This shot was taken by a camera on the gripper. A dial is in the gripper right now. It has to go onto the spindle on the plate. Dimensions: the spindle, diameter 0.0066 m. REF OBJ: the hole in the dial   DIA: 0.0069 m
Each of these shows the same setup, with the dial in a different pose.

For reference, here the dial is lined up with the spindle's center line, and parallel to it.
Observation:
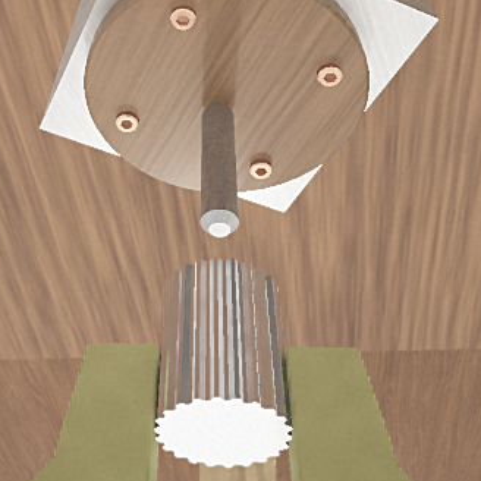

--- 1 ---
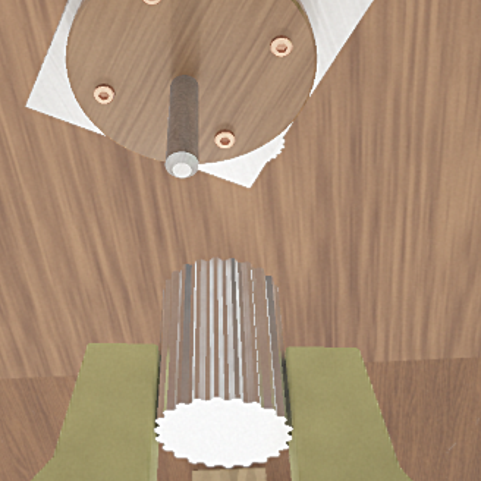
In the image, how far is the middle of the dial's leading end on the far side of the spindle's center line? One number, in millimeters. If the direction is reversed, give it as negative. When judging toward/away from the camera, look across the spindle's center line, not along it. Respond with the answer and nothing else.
-1
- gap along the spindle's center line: 28 mm

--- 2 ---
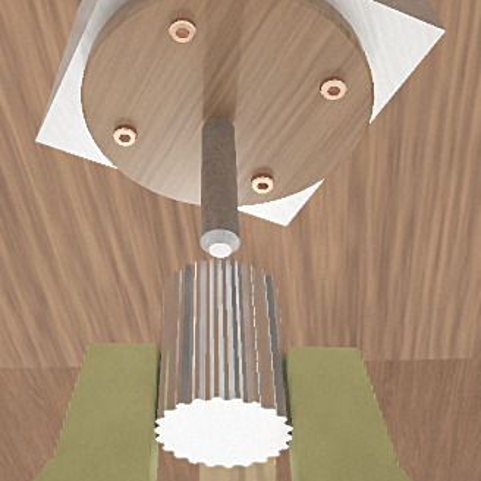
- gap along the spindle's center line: 8 mm

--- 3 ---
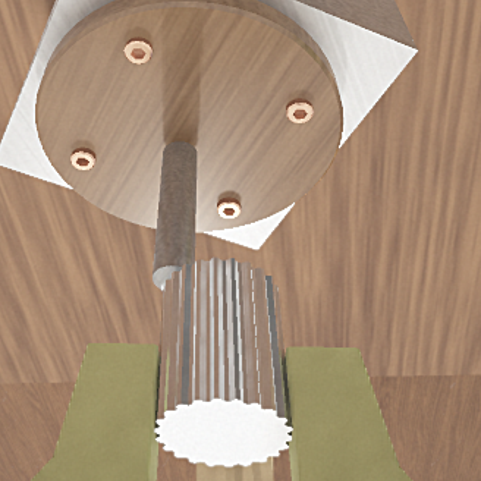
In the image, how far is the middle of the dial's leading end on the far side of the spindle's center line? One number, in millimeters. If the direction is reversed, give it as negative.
1
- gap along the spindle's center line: 0 mm

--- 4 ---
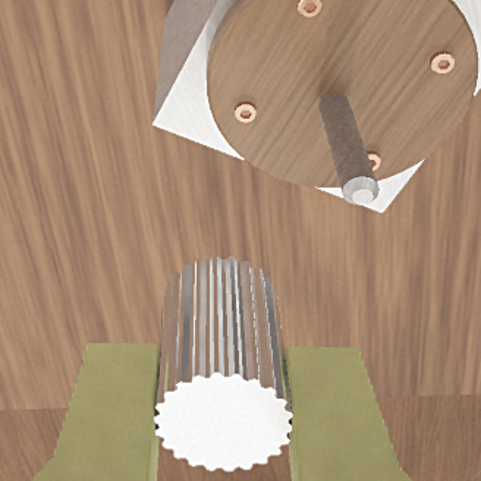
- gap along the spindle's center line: 19 mm
